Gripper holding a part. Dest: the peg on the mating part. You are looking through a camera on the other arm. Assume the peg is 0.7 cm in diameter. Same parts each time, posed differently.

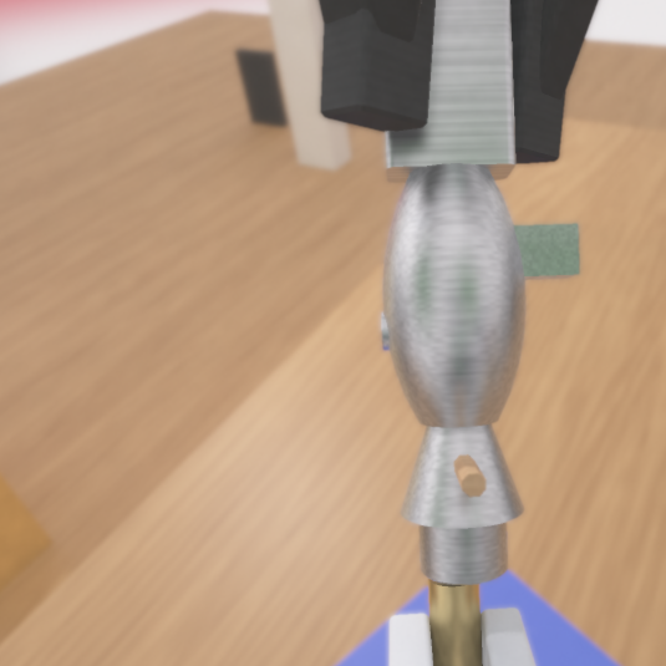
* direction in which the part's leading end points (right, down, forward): [0.04, 1.00, 0.05]

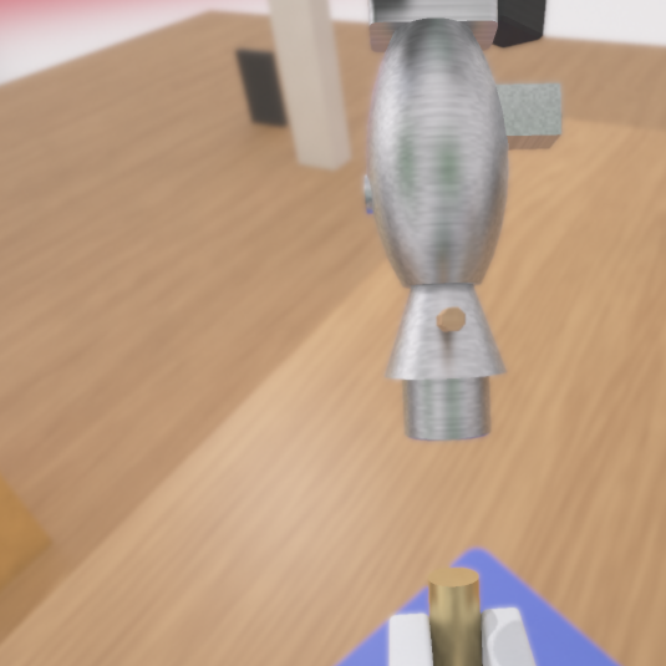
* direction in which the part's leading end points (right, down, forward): [0.04, 1.00, 0.05]

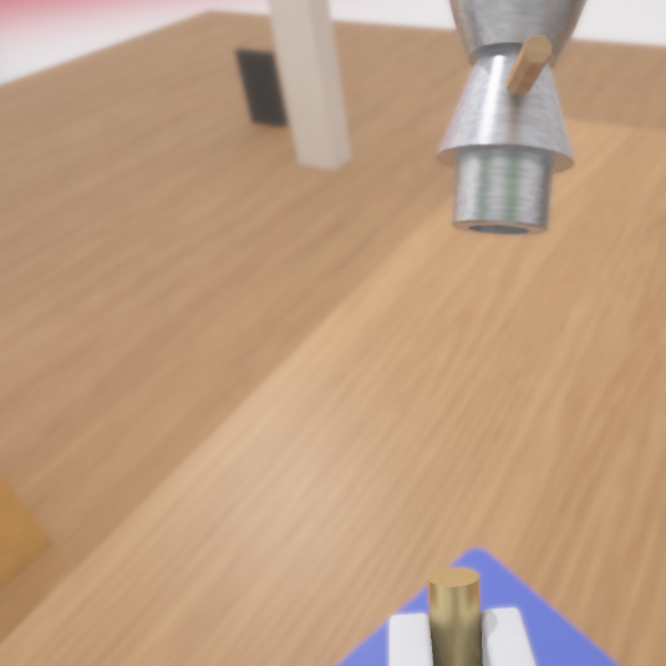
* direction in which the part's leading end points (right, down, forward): [-0.07, 0.99, 0.08]

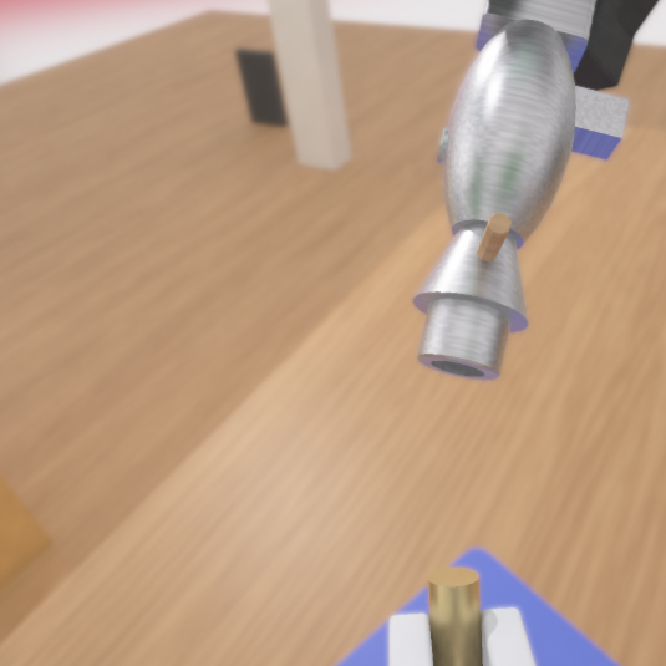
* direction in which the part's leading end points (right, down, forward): [-0.22, 0.95, -0.20]

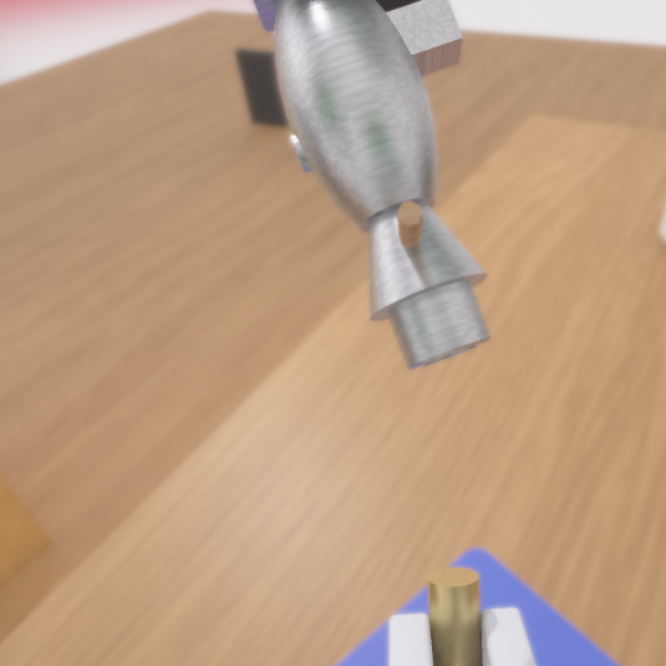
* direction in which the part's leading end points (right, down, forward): [0.35, 0.94, -0.05]

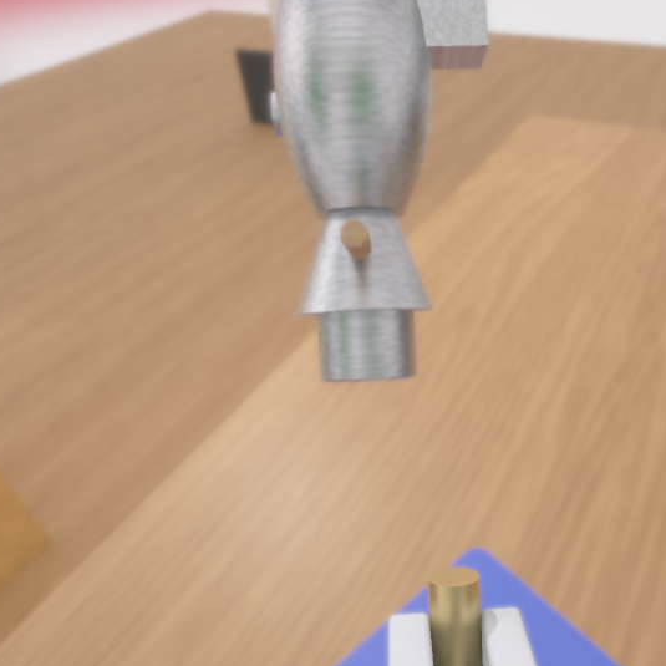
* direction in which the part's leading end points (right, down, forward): [0.05, 1.00, 0.04]

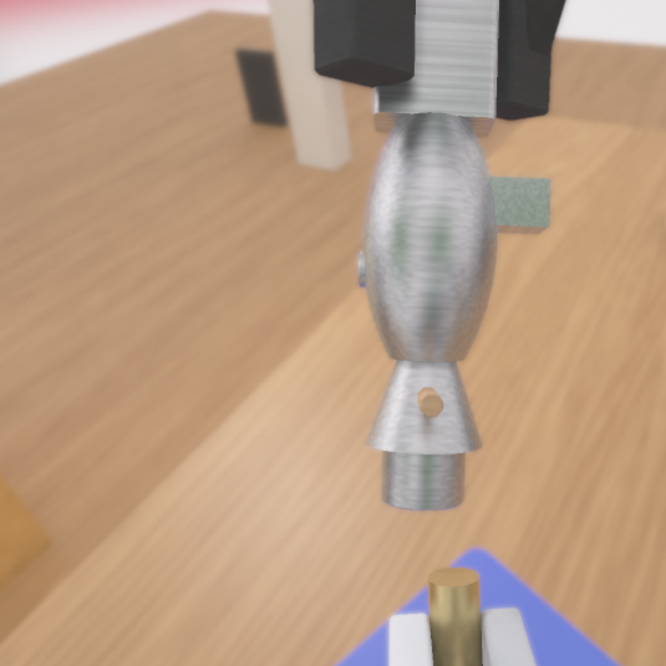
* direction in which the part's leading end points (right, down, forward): [-0.03, 1.00, 0.04]

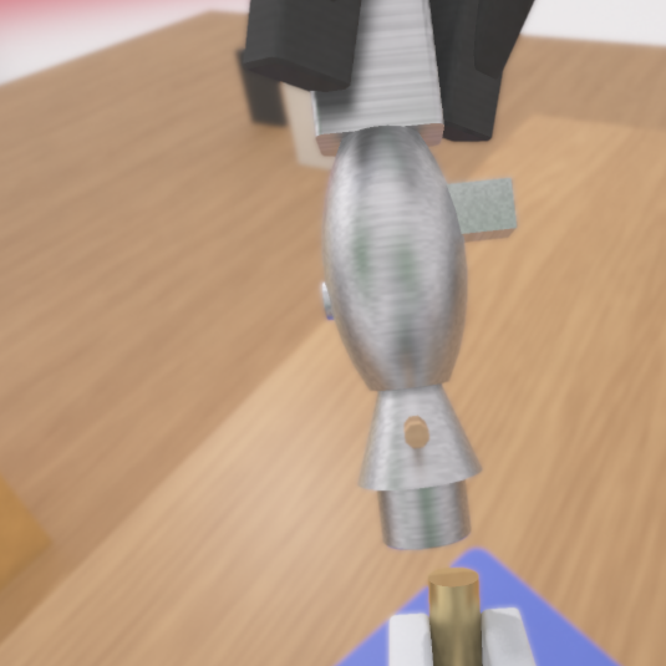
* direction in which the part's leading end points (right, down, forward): [0.12, 0.99, 0.00]
